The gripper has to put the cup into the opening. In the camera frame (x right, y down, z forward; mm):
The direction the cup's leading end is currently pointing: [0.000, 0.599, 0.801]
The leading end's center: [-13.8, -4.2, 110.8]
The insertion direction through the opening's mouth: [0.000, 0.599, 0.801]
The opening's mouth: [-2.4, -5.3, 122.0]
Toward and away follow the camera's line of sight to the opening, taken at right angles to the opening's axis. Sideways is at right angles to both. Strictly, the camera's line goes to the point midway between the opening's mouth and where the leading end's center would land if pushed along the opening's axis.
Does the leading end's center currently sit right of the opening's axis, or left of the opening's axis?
Left

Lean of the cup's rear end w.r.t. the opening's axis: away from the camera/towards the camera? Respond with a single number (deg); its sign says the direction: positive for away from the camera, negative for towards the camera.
0

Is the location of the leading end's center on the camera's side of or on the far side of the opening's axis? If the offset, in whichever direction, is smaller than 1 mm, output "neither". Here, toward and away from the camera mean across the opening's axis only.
Camera's side
